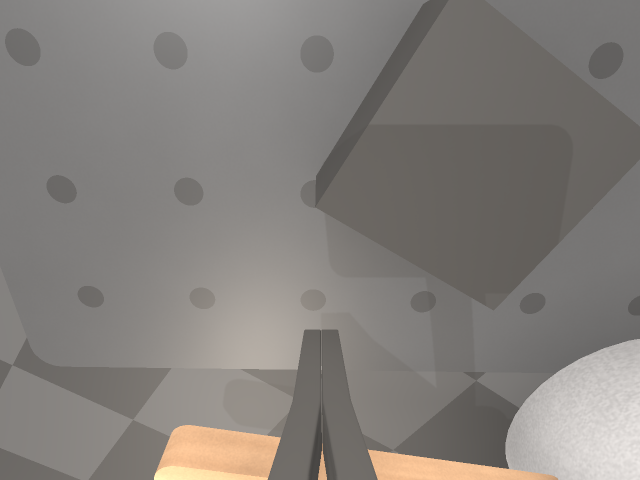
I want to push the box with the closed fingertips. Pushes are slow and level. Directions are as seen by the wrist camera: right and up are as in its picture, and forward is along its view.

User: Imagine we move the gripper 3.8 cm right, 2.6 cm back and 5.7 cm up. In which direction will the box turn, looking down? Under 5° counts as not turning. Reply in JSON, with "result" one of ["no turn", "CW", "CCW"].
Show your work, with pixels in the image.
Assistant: The push goes from (321, 353) to (461, 171).
In the image, it goes mostly up.
The center of mass is at (459, 161). Projected to the push's height, it's at (468, 167).
The push's line passes through the center of mass.
Pushing up, through the center of mass, slides it with almost no turn.
Answer: {"result": "no turn"}

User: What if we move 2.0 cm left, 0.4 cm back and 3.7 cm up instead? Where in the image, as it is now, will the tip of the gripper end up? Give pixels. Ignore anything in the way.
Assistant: (260, 245)

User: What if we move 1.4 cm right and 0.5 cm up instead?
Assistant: (362, 338)

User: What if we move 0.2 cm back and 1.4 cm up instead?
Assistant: (321, 312)

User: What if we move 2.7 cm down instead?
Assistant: (321, 432)

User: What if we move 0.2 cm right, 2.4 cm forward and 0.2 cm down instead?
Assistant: (327, 341)
